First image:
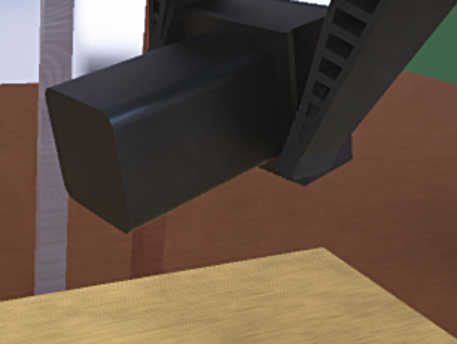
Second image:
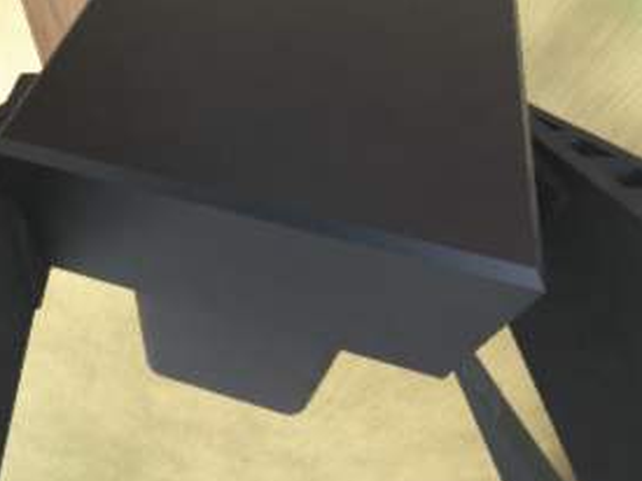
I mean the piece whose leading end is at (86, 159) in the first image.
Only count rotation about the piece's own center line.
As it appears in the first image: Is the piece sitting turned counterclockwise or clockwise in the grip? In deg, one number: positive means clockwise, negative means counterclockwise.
-17
